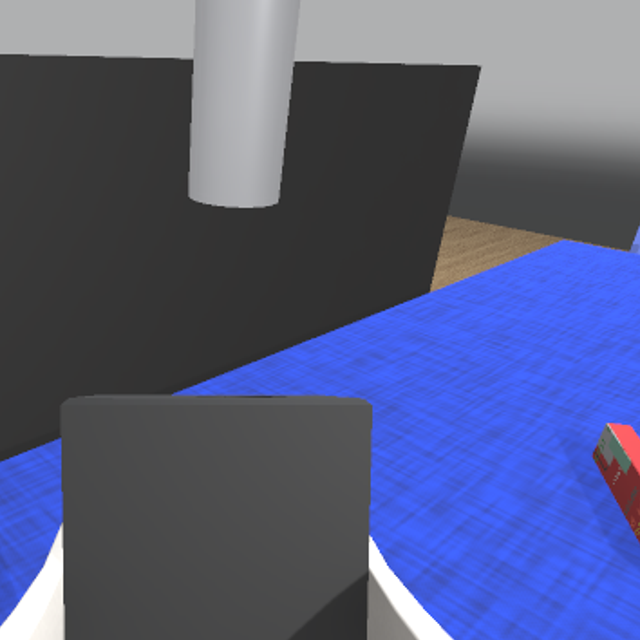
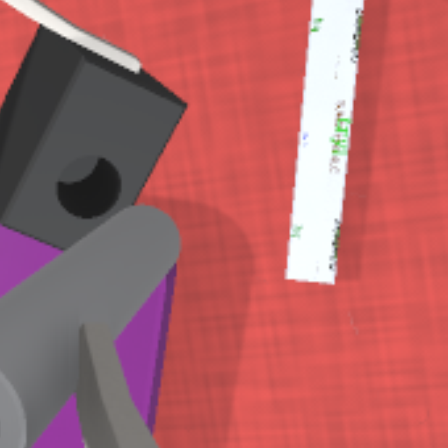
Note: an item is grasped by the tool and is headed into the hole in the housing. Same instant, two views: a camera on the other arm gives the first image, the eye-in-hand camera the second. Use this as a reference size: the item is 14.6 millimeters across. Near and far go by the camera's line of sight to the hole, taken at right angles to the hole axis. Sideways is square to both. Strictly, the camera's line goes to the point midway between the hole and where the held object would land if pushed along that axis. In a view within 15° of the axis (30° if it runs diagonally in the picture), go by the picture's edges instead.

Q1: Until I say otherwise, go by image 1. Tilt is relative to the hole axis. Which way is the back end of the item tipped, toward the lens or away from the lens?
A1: Toward the lens

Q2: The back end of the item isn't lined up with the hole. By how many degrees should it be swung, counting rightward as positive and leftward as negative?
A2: -4°

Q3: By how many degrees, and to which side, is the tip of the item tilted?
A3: 4° to the left

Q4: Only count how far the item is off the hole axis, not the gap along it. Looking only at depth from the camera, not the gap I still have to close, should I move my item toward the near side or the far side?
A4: Toward the near side.

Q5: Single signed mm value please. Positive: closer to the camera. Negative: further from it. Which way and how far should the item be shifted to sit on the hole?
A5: 4.1
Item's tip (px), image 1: (233, 197)
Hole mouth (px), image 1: (242, 396)
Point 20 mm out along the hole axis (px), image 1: (243, 268)
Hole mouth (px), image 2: (89, 187)
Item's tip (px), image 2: (142, 242)
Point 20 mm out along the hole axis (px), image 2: (107, 218)
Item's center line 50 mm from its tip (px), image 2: (70, 310)
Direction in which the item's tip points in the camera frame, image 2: [0.35, -0.16, 0.92]
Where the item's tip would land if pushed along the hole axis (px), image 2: (108, 189)
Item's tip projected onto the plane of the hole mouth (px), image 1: (232, 396)
